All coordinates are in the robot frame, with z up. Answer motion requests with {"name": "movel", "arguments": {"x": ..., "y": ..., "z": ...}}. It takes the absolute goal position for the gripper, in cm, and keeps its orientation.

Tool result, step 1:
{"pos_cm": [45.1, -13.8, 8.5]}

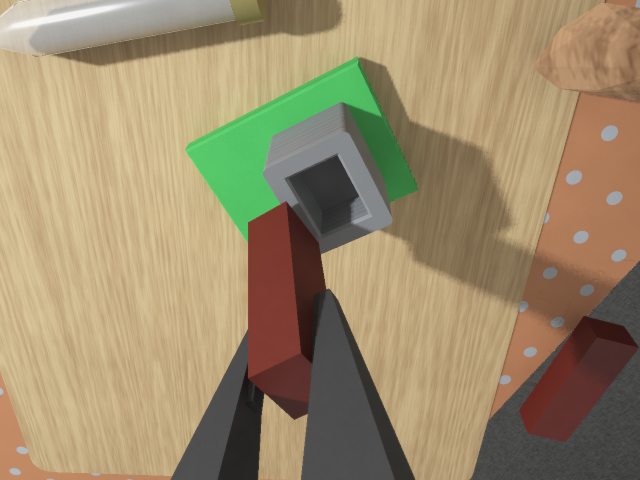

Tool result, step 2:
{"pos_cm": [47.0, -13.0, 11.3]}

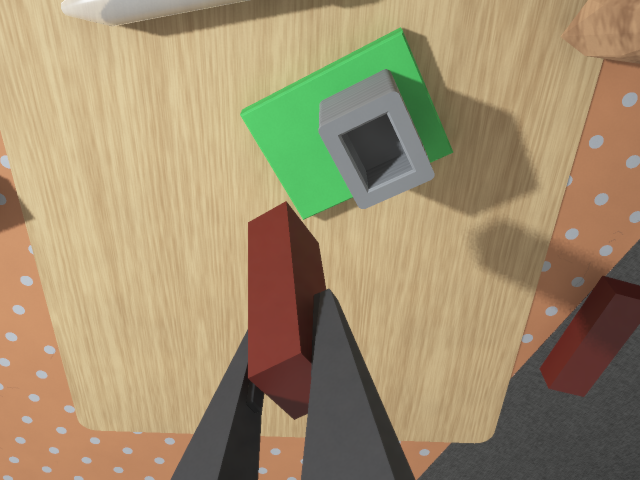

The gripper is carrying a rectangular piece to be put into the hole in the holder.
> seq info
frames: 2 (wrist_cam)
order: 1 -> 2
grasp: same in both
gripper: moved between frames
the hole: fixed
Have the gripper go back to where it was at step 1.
{"name": "movel", "arguments": {"x": 45.1, "y": -13.8, "z": 8.5}}
